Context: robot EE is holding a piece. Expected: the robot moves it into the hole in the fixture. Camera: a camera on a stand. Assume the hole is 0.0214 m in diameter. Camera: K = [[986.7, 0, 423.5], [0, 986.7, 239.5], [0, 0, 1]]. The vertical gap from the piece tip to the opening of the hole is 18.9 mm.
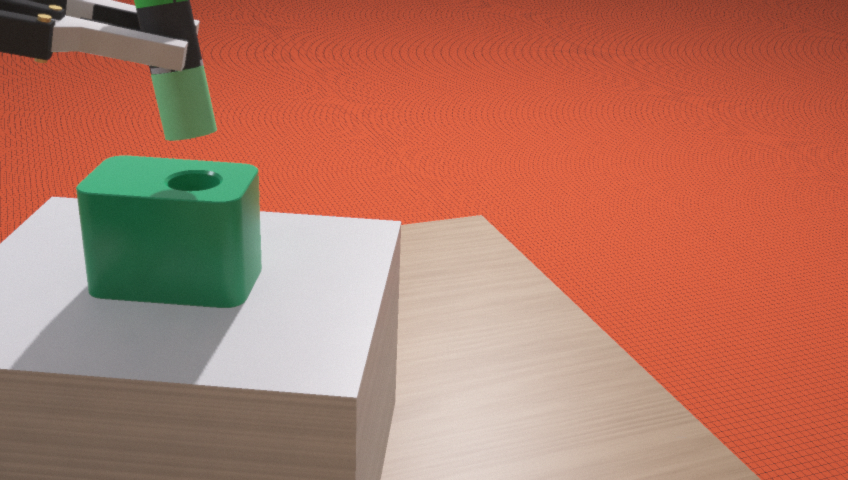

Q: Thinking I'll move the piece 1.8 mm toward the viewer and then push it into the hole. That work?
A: No. Swing the piece's top 8° to the right and 12° toward the viewer, pivoting on its lower end. Then make that move, and slide it straight in.
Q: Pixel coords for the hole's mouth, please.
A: (193, 180)
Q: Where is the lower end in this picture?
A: (191, 135)
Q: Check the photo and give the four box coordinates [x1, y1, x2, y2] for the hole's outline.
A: [167, 170, 219, 190]
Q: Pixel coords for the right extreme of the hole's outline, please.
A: (220, 178)
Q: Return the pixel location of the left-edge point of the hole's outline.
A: (167, 181)
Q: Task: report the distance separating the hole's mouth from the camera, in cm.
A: 42.0 cm
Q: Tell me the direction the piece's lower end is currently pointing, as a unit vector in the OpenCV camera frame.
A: [0.15, 0.95, 0.27]
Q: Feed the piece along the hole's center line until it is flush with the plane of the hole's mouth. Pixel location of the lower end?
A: (194, 178)
